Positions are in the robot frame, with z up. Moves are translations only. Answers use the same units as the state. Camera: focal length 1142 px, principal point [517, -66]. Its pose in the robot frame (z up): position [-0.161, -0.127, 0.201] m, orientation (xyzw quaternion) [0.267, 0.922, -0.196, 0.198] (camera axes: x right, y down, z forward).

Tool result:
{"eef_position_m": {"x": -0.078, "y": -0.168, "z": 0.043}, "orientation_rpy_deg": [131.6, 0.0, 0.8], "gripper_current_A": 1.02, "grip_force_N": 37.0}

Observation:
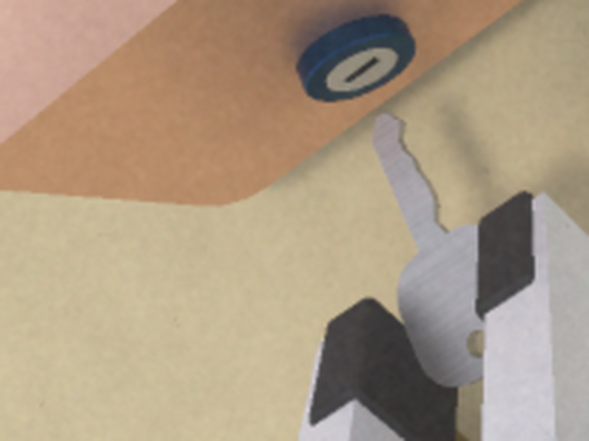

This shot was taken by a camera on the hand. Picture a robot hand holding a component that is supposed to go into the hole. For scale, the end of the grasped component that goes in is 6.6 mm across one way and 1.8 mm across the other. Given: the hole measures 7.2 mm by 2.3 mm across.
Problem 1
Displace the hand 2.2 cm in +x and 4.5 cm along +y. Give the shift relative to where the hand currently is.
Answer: {"x": 0.022, "y": 0.045, "z": 0.000}
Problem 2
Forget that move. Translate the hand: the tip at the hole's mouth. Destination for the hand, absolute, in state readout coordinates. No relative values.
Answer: {"x": -0.078, "y": -0.177, "z": 0.043}
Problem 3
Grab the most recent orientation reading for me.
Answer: [131.6, 0.0, 0.8]
